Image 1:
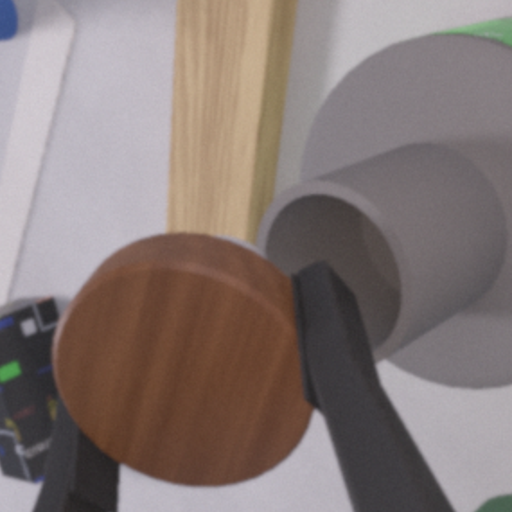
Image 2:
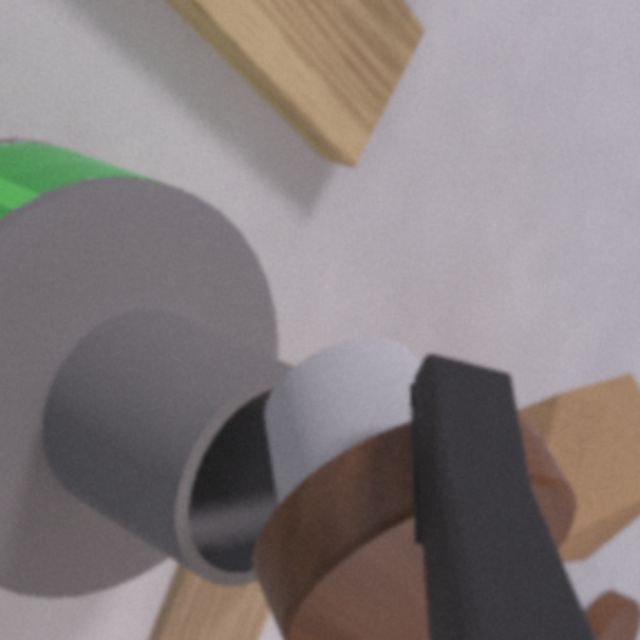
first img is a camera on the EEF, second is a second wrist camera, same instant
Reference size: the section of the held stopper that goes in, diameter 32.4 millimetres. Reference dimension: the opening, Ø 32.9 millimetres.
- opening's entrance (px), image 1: (328, 278)
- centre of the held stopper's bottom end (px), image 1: (222, 291)
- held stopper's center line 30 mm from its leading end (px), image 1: (186, 371)
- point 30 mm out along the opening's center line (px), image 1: (220, 331)
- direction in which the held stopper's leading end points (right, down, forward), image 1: [0.20, -0.52, 0.83]
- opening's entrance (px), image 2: (267, 481)
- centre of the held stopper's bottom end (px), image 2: (340, 393)
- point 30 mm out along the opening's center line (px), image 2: (406, 556)
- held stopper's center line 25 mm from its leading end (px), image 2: (407, 524)
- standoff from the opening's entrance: 10.5 mm
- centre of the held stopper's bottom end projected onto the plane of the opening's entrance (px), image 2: (292, 371)
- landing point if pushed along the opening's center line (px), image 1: (257, 275)
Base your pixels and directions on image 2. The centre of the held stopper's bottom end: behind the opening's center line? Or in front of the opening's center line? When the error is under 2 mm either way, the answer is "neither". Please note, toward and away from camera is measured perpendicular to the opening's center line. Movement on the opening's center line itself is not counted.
in front
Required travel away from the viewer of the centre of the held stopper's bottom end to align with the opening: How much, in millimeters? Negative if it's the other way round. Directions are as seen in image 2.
6.6
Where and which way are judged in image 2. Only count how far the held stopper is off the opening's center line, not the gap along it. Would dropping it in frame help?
Yes
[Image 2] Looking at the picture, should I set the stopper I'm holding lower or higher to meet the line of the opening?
lower
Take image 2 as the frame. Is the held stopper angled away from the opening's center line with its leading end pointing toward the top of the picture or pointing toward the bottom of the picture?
up
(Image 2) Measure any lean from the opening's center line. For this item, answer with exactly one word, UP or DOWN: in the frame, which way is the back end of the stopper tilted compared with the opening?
DOWN
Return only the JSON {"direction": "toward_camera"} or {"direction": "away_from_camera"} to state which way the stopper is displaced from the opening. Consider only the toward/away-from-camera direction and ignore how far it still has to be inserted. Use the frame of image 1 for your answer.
{"direction": "away_from_camera"}
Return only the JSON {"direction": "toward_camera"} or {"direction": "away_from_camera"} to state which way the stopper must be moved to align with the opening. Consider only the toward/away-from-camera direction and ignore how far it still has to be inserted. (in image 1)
{"direction": "toward_camera"}
